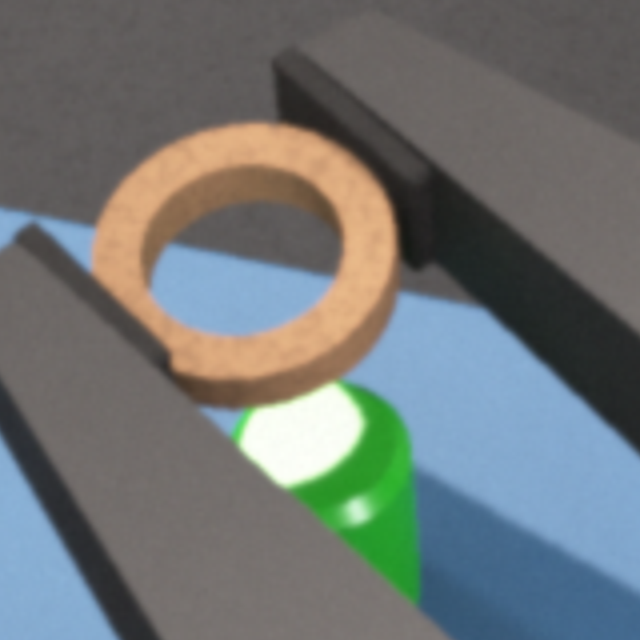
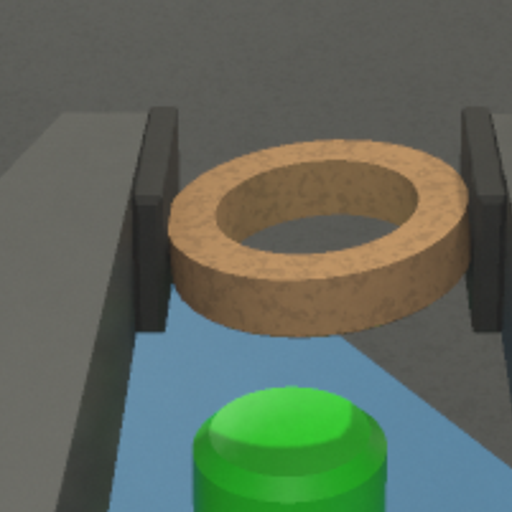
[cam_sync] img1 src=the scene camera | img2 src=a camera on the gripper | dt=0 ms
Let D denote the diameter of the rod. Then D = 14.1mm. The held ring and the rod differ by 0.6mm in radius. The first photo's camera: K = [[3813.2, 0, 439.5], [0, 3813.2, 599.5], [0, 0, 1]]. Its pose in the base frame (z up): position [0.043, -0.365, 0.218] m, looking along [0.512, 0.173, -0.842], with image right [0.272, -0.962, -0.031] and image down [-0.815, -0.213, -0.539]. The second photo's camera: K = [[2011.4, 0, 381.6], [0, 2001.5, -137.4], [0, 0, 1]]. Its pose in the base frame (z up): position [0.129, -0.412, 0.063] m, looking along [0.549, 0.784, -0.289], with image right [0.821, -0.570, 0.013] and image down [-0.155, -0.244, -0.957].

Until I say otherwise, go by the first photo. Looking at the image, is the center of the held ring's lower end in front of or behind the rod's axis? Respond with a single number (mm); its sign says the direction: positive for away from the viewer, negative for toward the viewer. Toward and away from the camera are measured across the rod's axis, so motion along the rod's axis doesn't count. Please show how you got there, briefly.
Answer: The first photo: lower end at (251, 284), rod at (318, 444)
The second photo: lower end at (322, 261), rod at (289, 430)
Let g be the gap along the axis, d the offset away from the first photo's camera, and s the offset to the right in the first photo
s ≈ -3.7 mm
In the first photo it looks 12.4 mm out along the axis: 0.58 g + 0.82 d + 0.01 s = 12.4
In the second photo it looks 12.3 mm out along the axis: 0.84 g + 0.44 d - 0.31 s = 12.3
Solving: g = 8.5 mm, d = 9.2 mm
So: 9.2
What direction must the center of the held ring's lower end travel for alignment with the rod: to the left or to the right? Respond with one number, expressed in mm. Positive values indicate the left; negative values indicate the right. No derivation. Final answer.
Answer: -3.7
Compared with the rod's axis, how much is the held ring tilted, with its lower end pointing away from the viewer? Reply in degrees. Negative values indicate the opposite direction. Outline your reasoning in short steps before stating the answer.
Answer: If it were straight, the held ring would be seen about 38° from end-on
It's seen about 35° from end-on
Its top leans 38 - 35 = 3° toward the viewer, so its lower end points away from the viewer
So: 3
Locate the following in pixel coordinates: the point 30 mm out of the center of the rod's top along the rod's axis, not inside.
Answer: (293, 195)
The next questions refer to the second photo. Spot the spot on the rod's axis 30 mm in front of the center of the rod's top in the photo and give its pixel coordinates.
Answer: (289, 44)
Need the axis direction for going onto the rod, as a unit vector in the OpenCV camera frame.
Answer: [-0.01, 0.96, 0.29]
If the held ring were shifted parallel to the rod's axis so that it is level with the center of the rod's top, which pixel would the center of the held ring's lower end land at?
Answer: (321, 358)
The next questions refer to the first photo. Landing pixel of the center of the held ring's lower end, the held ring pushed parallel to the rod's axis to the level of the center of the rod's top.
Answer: (259, 350)
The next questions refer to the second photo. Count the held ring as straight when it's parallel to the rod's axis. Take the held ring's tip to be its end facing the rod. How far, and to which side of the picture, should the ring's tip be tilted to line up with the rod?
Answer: 5° to the left
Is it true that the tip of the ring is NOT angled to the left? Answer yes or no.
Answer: yes
